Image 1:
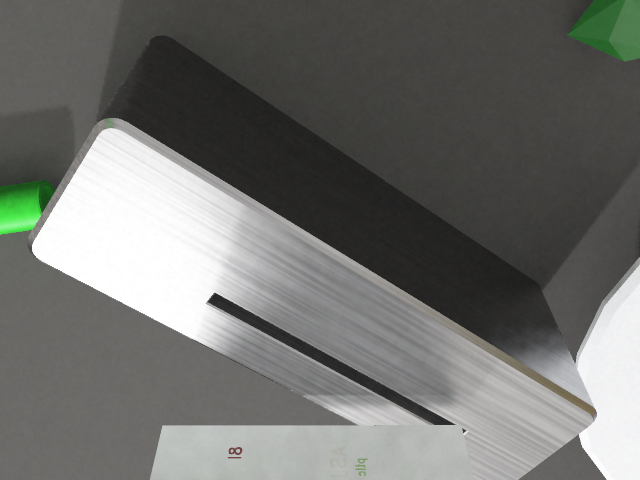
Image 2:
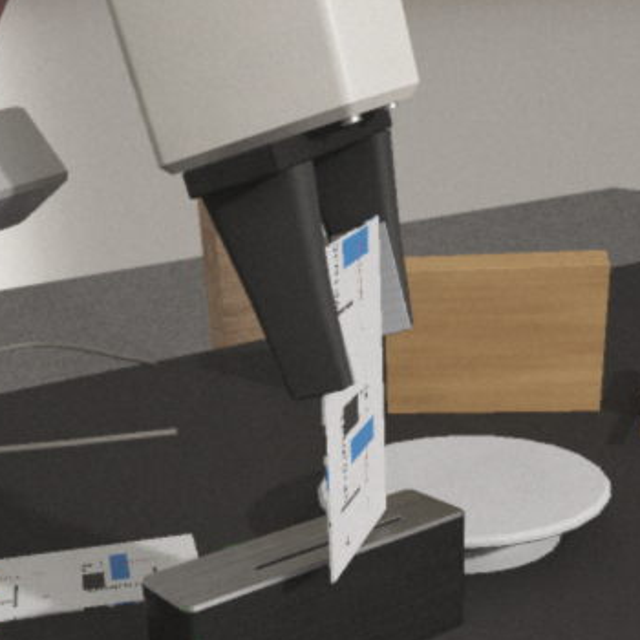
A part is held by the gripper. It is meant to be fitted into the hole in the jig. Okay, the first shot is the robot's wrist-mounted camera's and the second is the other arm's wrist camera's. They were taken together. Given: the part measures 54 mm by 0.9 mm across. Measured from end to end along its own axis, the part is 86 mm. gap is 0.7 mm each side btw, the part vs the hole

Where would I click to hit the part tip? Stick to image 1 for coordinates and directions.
(312, 426)
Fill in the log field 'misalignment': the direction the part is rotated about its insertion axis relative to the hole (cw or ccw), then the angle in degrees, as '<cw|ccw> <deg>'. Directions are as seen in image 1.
ccw 36
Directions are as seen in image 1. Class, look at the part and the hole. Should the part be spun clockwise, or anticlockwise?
clockwise
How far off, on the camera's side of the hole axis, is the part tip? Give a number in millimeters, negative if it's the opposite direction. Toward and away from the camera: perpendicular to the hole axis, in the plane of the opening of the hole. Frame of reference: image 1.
-10
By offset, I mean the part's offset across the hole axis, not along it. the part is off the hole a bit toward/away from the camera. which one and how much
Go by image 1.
away, 10 mm
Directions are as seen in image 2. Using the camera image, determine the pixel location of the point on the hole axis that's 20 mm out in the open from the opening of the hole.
(328, 478)
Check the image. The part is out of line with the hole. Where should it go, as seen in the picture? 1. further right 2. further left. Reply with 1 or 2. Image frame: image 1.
1
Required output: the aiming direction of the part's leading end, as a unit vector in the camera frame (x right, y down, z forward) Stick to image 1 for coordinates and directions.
[-0.01, -0.55, 0.84]
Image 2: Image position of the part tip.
(360, 543)
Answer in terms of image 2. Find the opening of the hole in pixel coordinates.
(332, 541)
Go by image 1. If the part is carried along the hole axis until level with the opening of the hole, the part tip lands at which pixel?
(312, 414)
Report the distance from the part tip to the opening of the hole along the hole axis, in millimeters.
3 mm
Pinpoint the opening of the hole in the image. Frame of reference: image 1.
(346, 372)
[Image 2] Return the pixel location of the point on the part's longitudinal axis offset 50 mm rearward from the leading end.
(353, 373)
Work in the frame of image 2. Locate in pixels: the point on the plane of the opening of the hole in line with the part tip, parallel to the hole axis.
(360, 552)
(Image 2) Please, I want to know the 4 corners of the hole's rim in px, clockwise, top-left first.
(253, 566), (400, 515), (405, 517), (258, 569)
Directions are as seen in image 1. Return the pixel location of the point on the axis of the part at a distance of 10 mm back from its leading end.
(312, 471)
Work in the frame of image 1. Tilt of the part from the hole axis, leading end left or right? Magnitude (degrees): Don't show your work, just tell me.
0°
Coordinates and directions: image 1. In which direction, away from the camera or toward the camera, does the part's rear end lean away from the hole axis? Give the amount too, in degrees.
0°
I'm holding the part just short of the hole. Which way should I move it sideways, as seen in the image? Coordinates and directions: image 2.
Left.
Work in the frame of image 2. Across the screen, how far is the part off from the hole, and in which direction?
8 mm to the right
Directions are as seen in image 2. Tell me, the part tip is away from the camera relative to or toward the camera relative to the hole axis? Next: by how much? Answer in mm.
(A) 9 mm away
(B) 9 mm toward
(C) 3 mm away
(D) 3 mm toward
B
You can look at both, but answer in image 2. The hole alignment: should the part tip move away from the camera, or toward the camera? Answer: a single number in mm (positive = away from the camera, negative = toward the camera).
+9
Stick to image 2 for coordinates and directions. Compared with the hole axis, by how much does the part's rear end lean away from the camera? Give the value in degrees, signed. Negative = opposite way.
0
